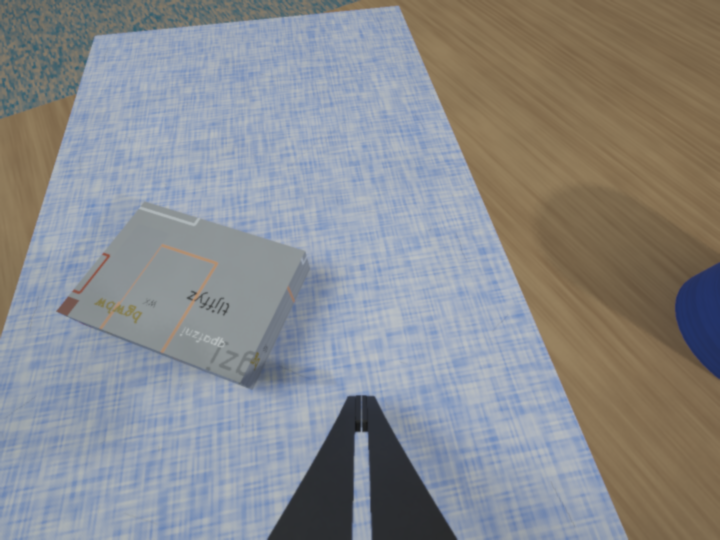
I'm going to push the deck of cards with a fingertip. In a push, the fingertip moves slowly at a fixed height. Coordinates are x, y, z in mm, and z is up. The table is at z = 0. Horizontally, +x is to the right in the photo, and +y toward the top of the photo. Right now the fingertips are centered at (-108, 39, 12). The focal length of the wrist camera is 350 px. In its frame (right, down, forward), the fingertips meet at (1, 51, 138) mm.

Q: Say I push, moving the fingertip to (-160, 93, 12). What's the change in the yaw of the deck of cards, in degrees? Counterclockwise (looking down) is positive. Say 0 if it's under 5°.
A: 13

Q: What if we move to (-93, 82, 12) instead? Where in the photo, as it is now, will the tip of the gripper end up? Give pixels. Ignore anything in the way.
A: (394, 299)
